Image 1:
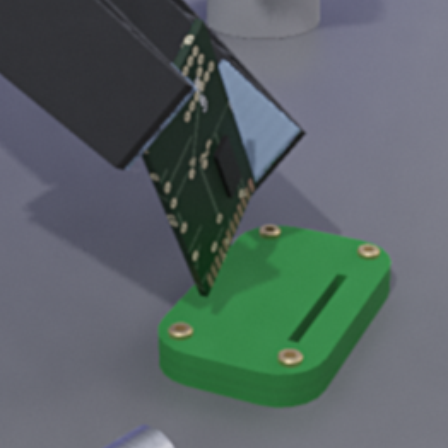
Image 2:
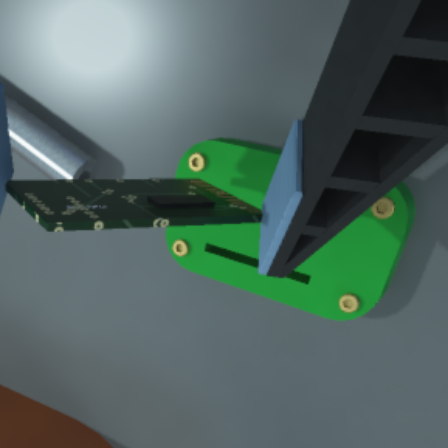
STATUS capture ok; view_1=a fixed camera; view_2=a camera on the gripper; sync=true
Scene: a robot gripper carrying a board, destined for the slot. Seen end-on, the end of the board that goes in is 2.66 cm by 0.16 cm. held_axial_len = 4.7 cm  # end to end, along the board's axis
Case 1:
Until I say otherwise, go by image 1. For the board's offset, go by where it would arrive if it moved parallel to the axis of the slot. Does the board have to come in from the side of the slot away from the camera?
Yes
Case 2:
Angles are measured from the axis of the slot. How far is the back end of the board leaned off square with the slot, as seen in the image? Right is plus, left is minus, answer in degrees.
-11°
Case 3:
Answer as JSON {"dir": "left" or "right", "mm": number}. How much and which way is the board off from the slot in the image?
{"dir": "left", "mm": 17}
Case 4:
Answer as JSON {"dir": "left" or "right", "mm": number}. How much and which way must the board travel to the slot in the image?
{"dir": "right", "mm": 17}
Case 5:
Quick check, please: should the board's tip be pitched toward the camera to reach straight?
Yes
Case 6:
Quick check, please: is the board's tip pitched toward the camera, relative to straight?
No
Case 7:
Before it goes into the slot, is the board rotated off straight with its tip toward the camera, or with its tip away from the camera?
It's rotated with its tip away from the camera.
